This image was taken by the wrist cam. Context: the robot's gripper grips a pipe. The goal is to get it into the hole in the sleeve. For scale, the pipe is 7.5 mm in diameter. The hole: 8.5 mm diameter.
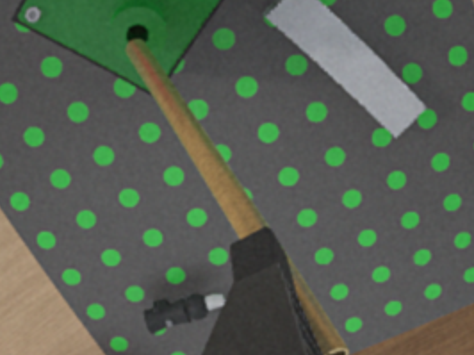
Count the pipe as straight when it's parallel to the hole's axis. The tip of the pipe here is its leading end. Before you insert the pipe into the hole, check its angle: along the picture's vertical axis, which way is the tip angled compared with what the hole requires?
Up
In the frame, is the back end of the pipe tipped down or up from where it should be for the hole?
down
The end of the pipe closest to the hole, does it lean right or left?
It leans left.
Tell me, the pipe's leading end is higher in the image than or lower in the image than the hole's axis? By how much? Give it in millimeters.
Lower, 2.7 mm
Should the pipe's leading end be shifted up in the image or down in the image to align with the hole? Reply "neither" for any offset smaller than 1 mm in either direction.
Up
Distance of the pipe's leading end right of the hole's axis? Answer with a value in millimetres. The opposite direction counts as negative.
-0.7
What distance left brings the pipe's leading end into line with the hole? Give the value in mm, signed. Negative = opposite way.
-0.7
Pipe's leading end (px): [136, 48]
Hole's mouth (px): [137, 35]
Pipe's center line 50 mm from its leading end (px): [182, 120]
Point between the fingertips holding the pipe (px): [284, 294]
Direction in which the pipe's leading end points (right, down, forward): [-0.41, -0.74, 0.54]
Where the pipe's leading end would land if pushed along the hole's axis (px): [136, 42]
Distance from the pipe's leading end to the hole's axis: 2.8 mm
